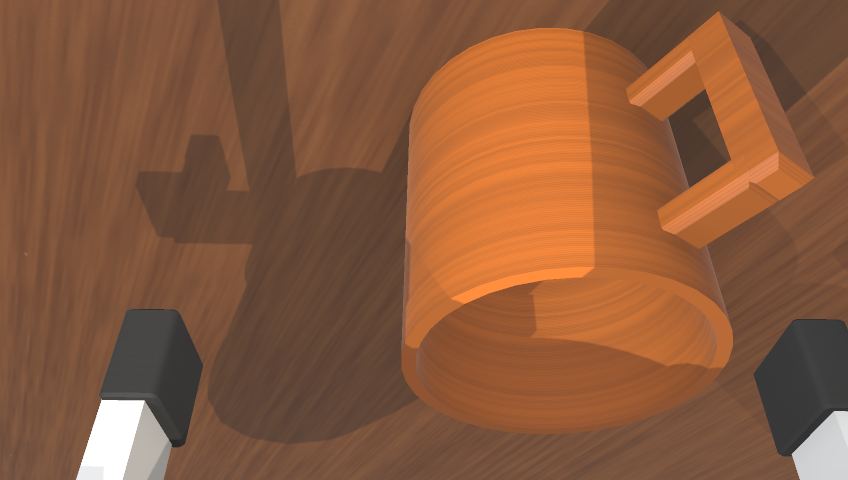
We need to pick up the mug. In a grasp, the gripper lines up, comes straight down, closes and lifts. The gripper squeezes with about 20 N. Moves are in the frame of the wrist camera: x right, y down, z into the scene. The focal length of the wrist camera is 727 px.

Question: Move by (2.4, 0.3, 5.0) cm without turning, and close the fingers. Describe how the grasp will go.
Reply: It's held firmly, and lifts cleanly.

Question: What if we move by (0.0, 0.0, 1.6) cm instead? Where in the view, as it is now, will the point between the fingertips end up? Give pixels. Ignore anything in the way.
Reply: (474, 331)

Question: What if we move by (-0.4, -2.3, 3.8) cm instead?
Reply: (449, 214)

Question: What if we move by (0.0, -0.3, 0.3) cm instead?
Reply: (480, 322)

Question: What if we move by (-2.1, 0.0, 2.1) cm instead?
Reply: (369, 328)
